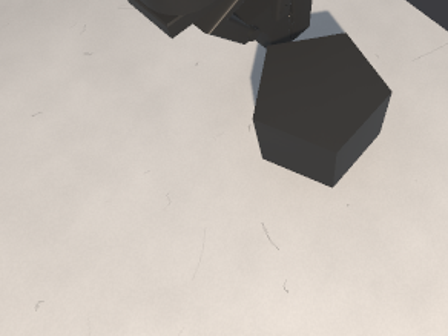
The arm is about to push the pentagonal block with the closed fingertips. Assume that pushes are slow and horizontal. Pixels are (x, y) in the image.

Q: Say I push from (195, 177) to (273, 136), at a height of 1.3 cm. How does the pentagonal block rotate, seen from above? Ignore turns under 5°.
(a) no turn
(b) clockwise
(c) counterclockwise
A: a
